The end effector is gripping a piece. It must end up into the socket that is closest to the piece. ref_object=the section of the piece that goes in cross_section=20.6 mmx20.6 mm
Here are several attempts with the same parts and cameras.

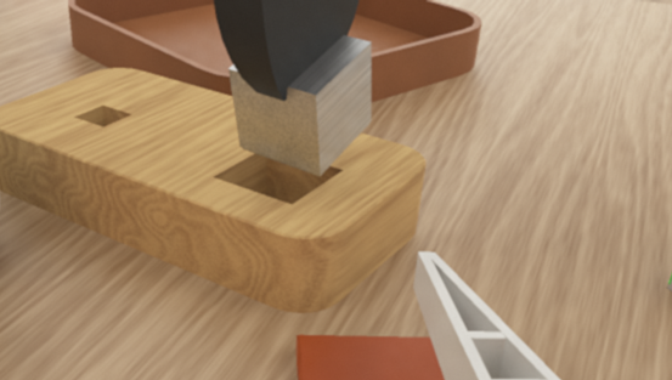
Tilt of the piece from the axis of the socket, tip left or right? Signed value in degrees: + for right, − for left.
+6
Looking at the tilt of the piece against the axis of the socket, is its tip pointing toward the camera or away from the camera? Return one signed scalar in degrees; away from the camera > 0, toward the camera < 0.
+14
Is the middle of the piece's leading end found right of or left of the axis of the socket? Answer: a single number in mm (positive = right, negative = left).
+5.6
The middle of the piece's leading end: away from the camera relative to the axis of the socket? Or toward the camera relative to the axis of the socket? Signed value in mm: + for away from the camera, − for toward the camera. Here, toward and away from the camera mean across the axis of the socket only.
-2.3
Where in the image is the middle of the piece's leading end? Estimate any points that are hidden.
[305, 137]
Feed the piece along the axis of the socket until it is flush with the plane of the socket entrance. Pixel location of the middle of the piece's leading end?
[303, 179]
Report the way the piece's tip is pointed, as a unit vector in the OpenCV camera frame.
[0.11, 0.68, 0.73]

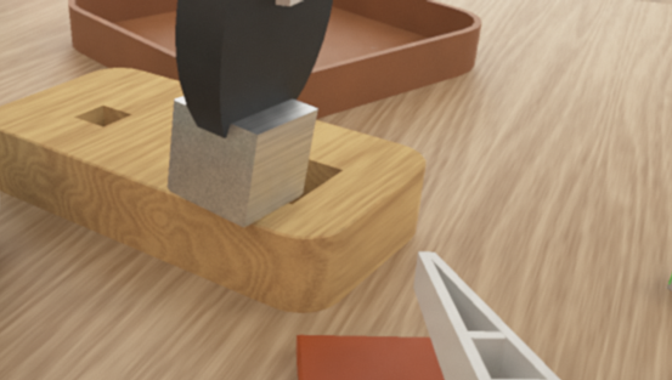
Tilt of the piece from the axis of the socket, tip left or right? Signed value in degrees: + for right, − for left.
-6
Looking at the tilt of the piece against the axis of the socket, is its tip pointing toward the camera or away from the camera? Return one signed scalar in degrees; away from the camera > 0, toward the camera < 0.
0
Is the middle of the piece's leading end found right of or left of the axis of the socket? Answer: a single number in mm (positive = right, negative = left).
-9.5
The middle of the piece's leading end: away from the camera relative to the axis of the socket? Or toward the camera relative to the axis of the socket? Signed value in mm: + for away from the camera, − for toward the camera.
-14.0
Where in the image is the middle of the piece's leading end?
[235, 194]
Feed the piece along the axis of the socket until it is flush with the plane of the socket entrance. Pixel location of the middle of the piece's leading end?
[235, 201]
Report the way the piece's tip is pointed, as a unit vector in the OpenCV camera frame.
[-0.12, 0.82, 0.56]

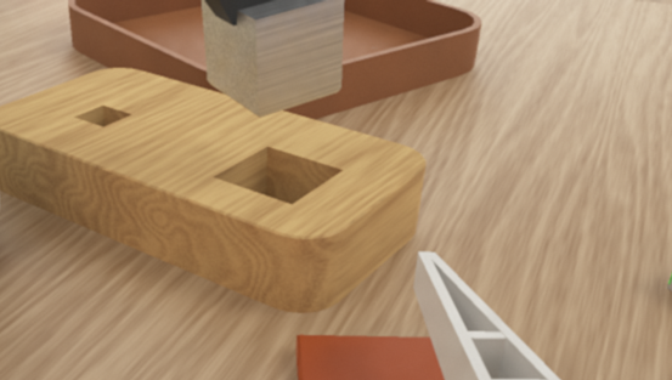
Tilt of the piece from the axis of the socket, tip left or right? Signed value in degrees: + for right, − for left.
+3
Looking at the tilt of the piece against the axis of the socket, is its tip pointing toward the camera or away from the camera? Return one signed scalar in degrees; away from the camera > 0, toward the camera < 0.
+5
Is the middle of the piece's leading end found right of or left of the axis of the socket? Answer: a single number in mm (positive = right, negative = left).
-1.9
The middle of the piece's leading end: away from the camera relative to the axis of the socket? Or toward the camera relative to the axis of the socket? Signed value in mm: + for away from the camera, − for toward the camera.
+0.1
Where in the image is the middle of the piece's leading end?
[273, 88]
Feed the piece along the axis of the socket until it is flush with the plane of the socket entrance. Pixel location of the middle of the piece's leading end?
[270, 173]
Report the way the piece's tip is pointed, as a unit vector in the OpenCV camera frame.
[0.04, 0.78, 0.62]

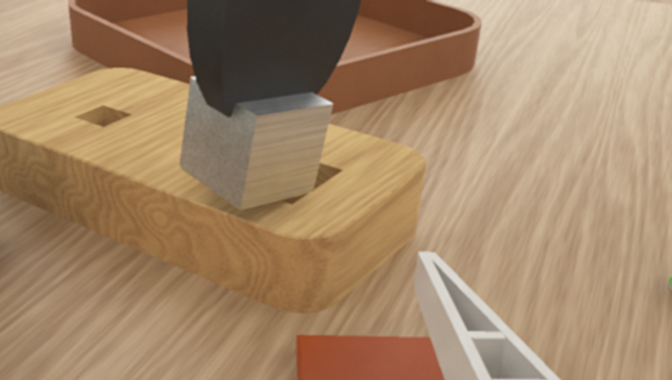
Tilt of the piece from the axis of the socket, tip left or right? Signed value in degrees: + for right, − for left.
-8
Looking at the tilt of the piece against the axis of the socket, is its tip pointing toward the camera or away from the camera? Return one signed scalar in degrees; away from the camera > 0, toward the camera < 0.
-1
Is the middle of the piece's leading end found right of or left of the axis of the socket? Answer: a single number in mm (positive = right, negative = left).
-7.3
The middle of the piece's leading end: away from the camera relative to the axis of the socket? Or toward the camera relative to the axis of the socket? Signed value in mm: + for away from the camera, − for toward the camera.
-11.4
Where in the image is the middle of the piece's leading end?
[245, 181]
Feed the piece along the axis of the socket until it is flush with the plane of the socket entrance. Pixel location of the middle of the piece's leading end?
[245, 195]
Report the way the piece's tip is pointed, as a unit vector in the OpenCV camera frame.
[-0.16, 0.83, 0.54]

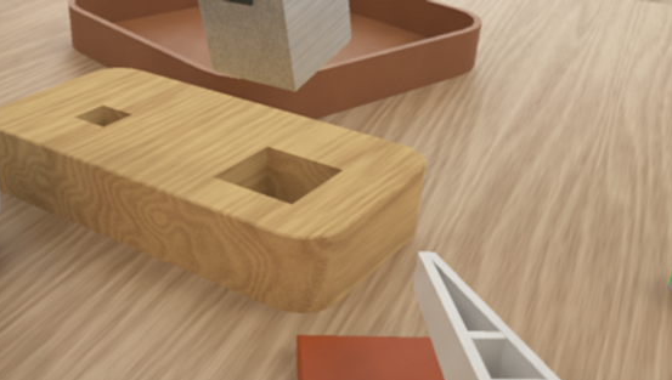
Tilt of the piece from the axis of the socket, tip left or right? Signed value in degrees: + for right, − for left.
+10
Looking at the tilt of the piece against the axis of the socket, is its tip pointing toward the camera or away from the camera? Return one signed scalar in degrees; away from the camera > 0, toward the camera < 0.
+12
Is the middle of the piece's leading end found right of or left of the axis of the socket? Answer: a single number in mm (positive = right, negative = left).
-0.2
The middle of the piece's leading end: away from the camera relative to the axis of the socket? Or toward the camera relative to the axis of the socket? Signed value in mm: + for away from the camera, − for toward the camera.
-2.9
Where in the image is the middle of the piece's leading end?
[282, 57]
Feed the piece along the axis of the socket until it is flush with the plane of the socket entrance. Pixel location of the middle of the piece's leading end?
[277, 179]
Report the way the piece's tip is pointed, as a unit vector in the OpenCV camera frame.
[0.17, 0.70, 0.69]

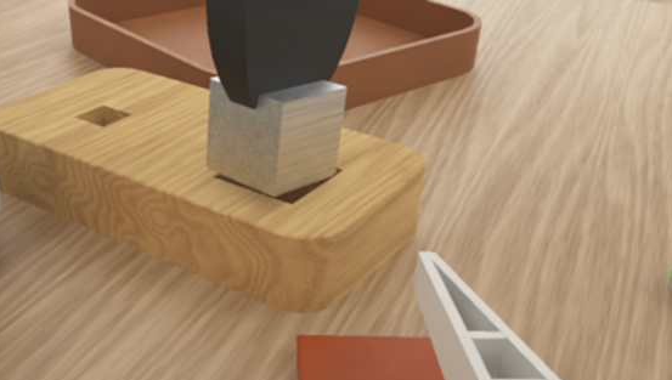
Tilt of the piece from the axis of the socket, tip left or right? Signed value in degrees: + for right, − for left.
-3
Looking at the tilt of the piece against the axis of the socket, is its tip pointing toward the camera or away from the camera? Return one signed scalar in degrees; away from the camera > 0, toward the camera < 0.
-5
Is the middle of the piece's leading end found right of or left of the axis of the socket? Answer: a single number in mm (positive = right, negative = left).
-1.9
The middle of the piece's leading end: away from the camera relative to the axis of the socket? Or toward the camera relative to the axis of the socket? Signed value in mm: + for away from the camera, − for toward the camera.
-2.6
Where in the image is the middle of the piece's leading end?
[270, 172]
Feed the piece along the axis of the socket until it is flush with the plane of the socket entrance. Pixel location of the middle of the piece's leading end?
[270, 178]
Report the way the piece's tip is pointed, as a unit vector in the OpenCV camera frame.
[-0.07, 0.87, 0.49]

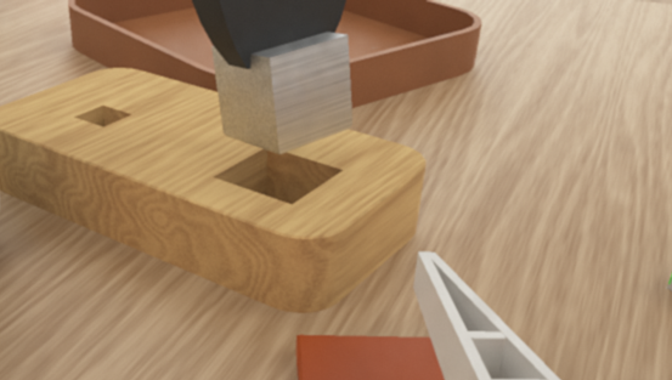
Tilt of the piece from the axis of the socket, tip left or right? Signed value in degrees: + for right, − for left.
+8
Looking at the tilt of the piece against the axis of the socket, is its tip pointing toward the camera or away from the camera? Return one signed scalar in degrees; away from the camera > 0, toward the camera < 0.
-5
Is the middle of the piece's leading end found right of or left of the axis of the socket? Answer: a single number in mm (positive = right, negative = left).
+1.5
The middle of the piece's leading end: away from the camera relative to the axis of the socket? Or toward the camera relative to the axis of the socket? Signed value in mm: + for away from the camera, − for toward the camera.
+2.1
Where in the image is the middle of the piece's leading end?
[287, 132]
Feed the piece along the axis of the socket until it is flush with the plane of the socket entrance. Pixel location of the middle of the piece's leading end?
[285, 169]
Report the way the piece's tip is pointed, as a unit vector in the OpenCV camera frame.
[0.11, 0.87, 0.48]

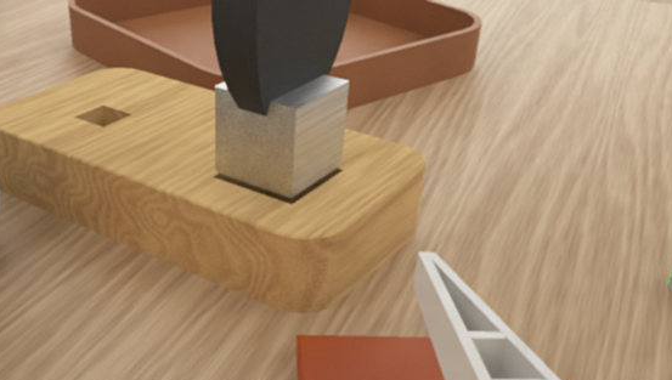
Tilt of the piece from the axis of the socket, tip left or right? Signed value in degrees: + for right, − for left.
0
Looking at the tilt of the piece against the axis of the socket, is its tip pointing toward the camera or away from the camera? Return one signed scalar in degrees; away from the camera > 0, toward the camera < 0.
0
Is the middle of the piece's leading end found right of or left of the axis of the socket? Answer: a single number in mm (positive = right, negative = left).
0.0
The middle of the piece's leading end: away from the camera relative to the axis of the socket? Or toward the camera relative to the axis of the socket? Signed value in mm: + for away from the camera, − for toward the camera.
0.0
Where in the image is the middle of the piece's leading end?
[279, 170]
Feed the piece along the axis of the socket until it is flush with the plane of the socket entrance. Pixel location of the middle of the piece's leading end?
[278, 173]
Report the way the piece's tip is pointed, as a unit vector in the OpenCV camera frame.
[-0.01, 0.83, 0.56]
